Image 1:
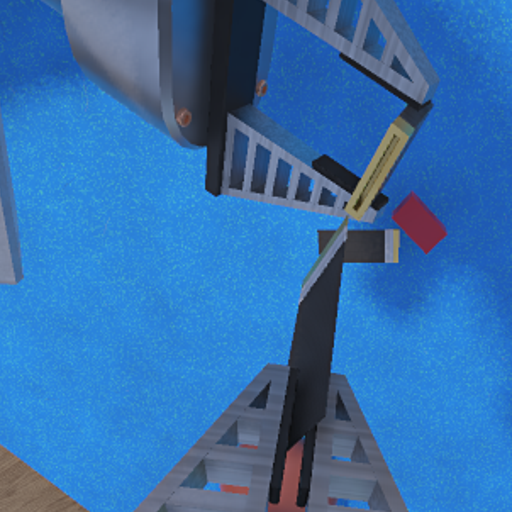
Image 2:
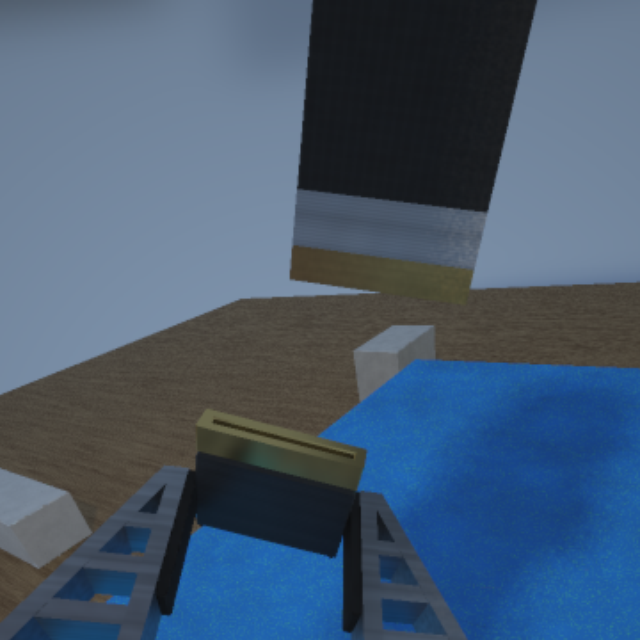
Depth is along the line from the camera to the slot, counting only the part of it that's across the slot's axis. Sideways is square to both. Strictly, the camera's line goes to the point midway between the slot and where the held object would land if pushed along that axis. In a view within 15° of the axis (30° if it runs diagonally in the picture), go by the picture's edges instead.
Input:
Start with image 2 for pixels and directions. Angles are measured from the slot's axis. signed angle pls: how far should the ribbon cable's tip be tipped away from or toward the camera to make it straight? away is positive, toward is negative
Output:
+18°
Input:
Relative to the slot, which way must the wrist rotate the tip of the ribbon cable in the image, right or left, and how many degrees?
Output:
Left, 5 degrees
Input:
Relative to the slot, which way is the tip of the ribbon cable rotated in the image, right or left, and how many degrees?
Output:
Right, 5 degrees
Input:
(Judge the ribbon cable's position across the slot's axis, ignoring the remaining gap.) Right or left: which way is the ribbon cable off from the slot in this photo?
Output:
It's off to the right.
